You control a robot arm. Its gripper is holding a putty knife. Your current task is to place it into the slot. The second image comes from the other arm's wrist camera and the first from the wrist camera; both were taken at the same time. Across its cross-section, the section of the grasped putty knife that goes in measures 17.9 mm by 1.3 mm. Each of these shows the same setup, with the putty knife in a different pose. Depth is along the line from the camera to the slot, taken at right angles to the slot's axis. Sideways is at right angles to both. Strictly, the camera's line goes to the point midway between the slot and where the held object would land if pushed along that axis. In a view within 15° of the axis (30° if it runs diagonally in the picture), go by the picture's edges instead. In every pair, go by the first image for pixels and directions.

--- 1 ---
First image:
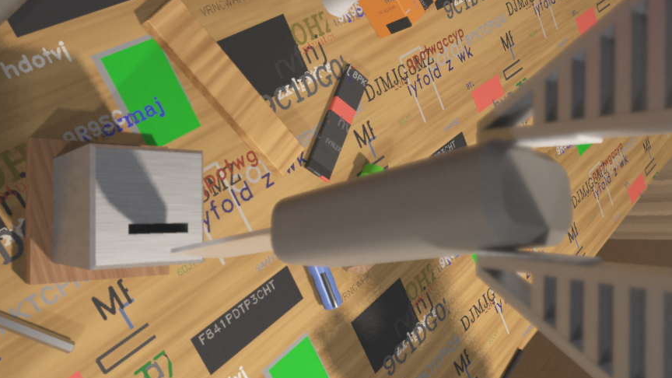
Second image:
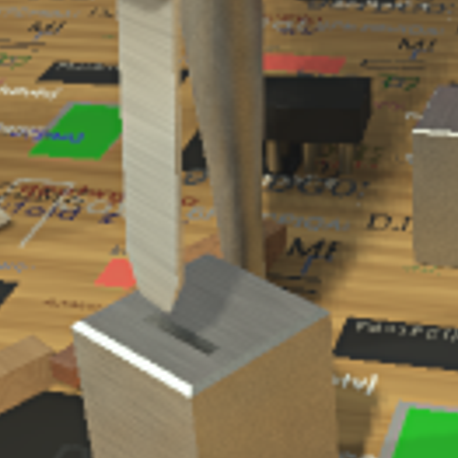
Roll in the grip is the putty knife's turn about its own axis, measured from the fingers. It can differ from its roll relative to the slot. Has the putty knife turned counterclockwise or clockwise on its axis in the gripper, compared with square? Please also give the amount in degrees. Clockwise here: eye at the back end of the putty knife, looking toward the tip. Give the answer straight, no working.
Clockwise, 7°
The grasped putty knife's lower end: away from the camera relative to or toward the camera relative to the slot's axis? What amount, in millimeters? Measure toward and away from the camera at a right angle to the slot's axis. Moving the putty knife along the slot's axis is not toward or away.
Away, 5 mm
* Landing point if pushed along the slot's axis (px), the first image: (171, 254)

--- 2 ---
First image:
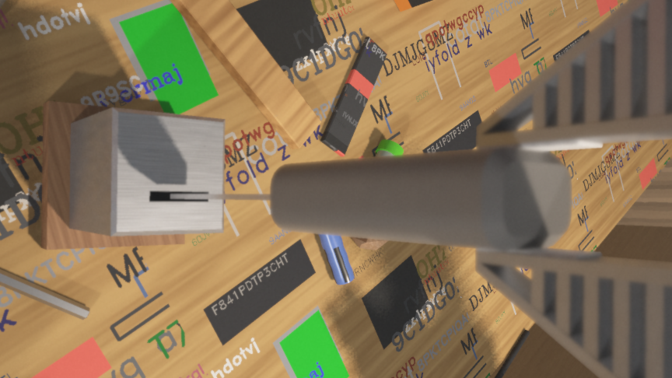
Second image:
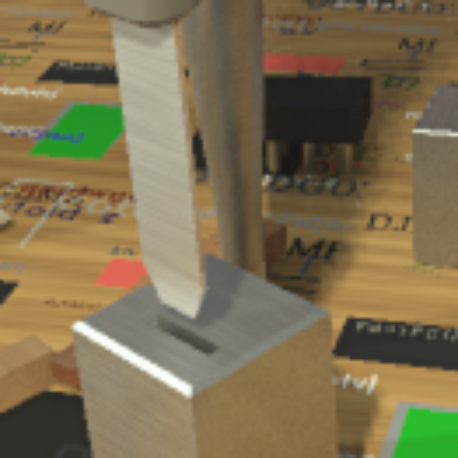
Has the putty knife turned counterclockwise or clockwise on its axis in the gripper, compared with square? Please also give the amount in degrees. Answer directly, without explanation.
0°
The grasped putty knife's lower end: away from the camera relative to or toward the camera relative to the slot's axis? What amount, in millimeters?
0 mm
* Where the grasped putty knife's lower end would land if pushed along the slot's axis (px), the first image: (180, 196)

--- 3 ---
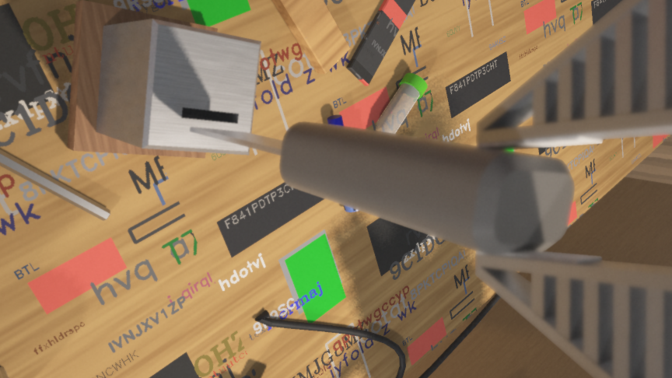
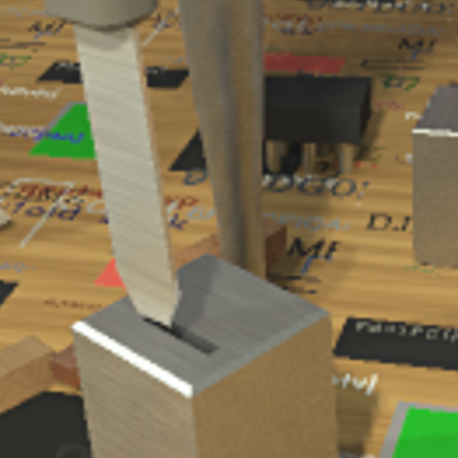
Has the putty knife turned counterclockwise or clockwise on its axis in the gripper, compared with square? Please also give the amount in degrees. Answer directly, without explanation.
Clockwise, 1°
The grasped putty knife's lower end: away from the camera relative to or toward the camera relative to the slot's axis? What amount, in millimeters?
Toward, 3 mm
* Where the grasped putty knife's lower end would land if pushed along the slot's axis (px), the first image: (201, 127)

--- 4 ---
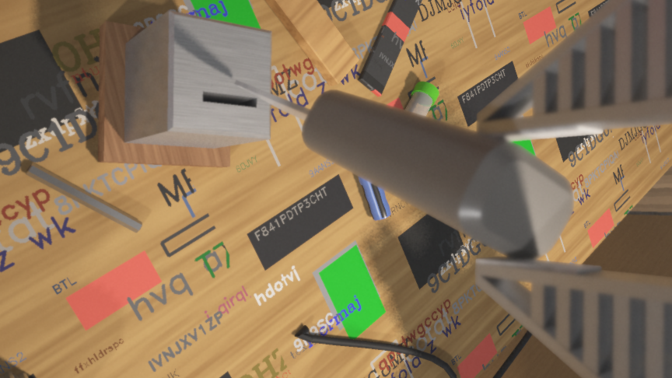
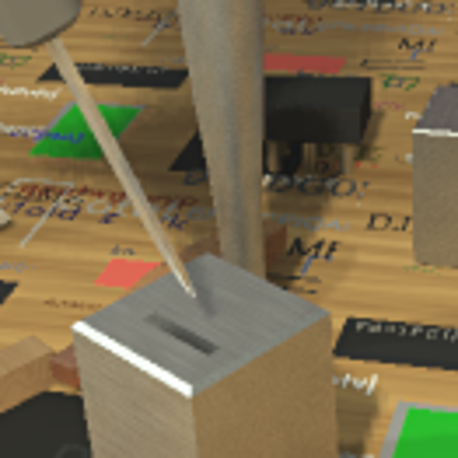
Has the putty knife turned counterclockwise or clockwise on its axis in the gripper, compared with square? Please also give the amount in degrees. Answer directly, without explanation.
Clockwise, 22°
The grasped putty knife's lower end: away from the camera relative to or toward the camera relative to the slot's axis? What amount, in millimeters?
Away, 2 mm
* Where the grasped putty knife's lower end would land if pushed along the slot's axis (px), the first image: (235, 96)

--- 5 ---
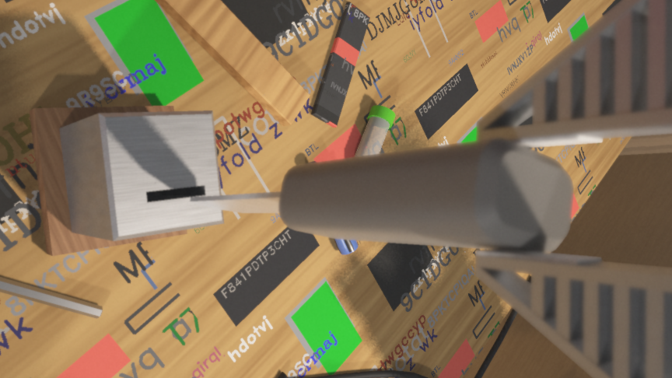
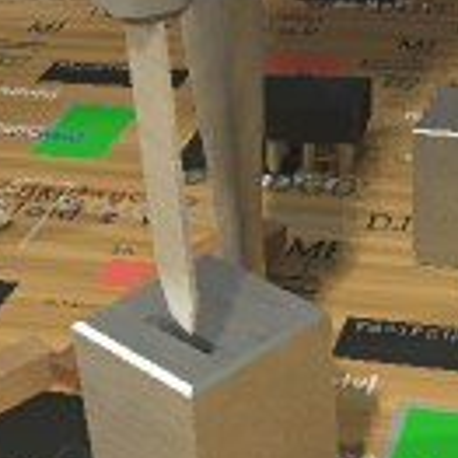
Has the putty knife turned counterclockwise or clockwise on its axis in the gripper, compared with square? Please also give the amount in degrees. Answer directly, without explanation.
Clockwise, 11°
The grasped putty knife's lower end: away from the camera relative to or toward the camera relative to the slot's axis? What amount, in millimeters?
Away, 7 mm
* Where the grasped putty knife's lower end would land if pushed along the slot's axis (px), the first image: (197, 205)

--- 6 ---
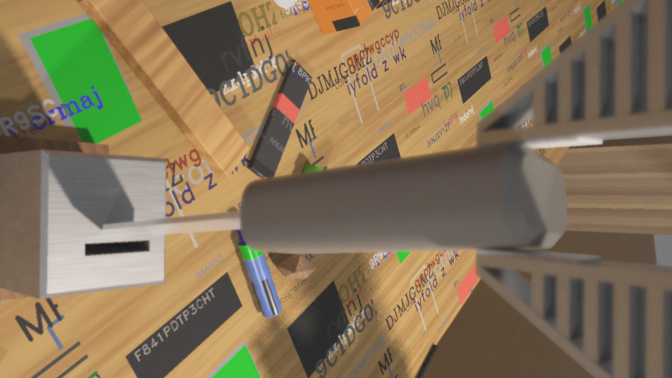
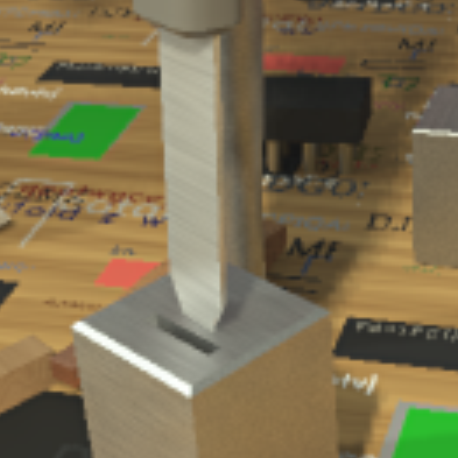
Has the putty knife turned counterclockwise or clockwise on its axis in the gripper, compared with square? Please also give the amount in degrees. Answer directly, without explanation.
Clockwise, 6°
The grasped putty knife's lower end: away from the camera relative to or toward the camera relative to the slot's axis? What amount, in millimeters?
Toward, 1 mm
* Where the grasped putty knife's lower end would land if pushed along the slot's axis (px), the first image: (118, 230)
